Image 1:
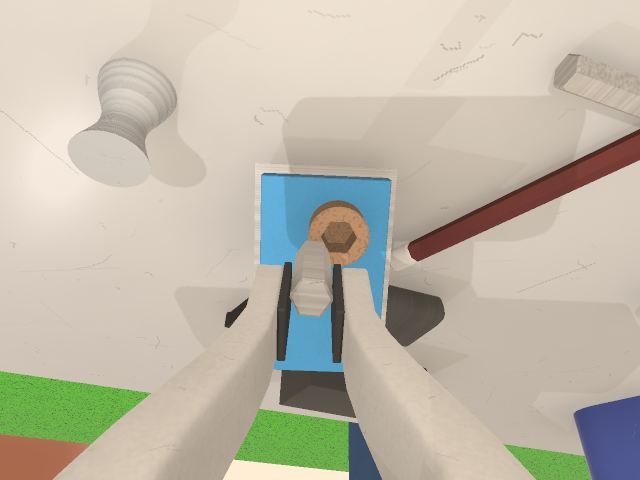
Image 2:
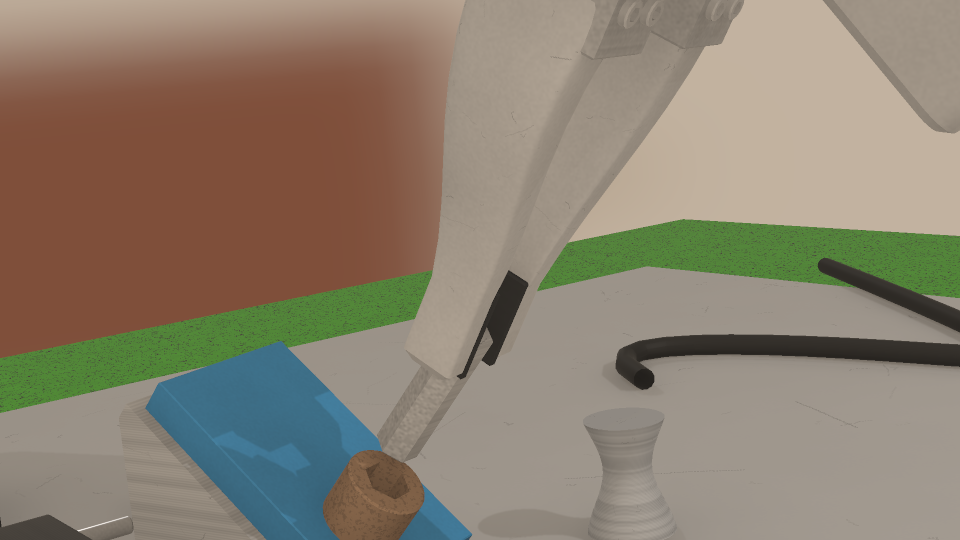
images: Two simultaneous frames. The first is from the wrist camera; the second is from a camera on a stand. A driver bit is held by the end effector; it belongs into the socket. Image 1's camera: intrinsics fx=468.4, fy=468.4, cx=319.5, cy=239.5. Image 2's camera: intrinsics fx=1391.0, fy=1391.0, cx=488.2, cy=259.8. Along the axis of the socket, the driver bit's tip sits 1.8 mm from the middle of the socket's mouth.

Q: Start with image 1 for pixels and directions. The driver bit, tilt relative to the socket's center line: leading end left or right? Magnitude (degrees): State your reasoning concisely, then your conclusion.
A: Leading end at (313, 254)
30 mm back along its center line: (311, 292)
If it were straight, that would be at (311, 291)
The difference has a component of 0.0 px left
At about 4.7 px/mm, that's 0.0 / 4.7 = 0.0 mm
Its rear end leans asin(0.0 / 30) = 0° that way
Answer: 0 deg

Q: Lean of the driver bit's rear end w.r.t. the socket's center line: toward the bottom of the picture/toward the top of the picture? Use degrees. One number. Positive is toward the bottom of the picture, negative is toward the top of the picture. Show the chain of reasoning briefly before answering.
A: Leading end at (313, 254)
30 mm back along its center line: (311, 292)
If it were straight, that would be at (311, 291)
The difference has a component of 0.5 px toward the bottom of the picture
At about 4.45 px/mm, that's 0.5 / 4.45 = 0.1 mm
Its rear end leans asin(0.1 / 30) = 0° that way
Answer: 0

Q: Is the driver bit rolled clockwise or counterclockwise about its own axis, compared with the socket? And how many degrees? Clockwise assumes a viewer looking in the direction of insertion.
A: 4 deg clockwise

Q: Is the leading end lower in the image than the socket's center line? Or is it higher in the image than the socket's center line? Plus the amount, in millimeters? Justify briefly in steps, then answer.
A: Leading end at (313, 254), socket at (338, 237)
Gap along the axis ≈ 1.8 mm
Pushed straight in, it lands at (313, 253)
Its miss has a component of 15.7 px toward the bottom of the picture
Scale that way ≈ 3.49 px/mm
Offset = 15.7 / 3.49 = 4.5 mm
Answer: 4.5 mm lower
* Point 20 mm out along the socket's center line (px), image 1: (342, 256)
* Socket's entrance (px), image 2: (387, 480)
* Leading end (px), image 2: (395, 447)
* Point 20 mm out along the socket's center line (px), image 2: (433, 410)
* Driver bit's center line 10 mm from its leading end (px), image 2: (417, 413)
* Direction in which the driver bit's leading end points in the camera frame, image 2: [-0.48, 0.75, 0.46]
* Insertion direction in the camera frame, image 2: [-0.48, 0.75, 0.46]
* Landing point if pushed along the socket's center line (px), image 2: (391, 453)

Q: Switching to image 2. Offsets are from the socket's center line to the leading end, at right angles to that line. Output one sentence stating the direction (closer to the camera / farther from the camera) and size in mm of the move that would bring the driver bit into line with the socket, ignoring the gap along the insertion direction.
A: Move it 8.1 mm closer to the camera.

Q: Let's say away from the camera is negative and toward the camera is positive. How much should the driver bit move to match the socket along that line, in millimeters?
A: +8.1 mm
